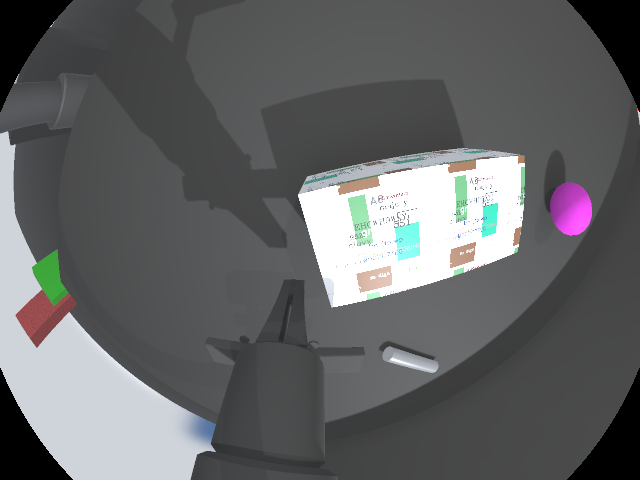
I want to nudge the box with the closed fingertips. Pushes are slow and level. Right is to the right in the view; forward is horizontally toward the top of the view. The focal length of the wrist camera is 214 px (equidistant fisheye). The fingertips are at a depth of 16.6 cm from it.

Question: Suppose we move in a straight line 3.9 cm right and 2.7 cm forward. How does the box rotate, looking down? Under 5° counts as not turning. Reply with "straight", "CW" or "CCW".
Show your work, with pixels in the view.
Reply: The push goes from (294, 285) to (345, 255).
In the view, it goes mostly right.
The center of mass is at (418, 210).
The push's line passes through the center of mass.
Pushing right, through the center of mass, slides it with almost no turn.
Answer: straight

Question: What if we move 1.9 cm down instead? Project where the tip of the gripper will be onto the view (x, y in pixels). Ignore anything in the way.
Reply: (296, 272)

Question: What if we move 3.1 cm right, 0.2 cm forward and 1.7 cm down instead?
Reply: (332, 272)
